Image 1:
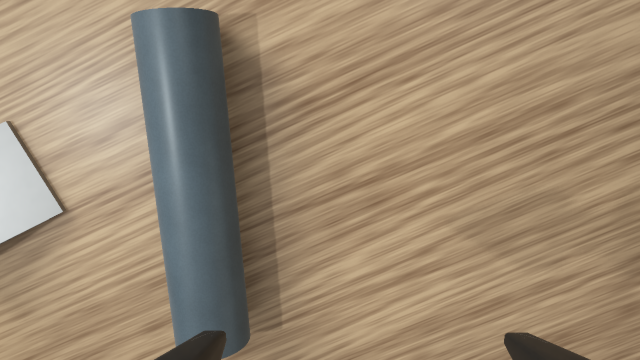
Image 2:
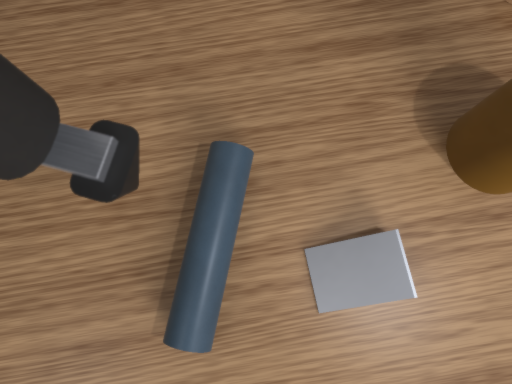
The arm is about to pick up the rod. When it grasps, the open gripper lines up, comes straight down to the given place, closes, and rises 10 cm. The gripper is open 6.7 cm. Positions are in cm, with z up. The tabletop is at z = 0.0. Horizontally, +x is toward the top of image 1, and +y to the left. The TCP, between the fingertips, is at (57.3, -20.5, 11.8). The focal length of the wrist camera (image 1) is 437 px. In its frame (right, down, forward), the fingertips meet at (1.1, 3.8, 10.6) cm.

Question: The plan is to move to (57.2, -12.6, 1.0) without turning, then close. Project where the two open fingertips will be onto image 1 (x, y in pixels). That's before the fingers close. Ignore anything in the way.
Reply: (111, 217) and (248, 217)

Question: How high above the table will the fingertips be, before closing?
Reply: 1.0 cm

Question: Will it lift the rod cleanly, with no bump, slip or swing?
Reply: Yes
